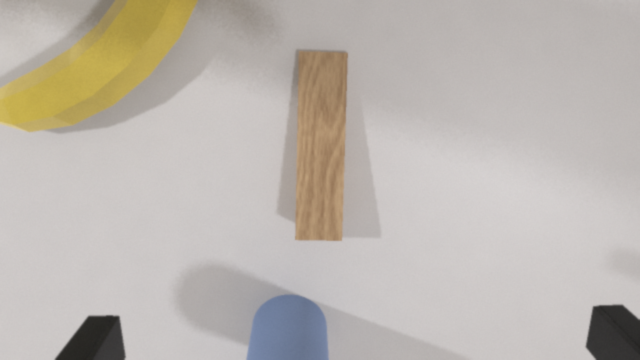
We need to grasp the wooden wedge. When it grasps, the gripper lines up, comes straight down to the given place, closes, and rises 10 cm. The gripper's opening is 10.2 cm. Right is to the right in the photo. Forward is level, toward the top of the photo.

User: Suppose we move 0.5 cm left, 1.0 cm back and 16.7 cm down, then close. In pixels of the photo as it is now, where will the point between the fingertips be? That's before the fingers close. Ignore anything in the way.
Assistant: [318, 159]

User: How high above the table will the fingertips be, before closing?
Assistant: 0.7 cm

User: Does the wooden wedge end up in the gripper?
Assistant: Yes.

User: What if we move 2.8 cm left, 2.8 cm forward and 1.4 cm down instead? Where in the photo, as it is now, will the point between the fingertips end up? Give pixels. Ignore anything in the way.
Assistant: [231, 191]

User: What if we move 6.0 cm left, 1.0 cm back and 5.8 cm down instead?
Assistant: [158, 254]

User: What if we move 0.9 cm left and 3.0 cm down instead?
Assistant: [315, 267]

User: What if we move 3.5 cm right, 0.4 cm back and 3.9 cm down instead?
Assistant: [463, 261]
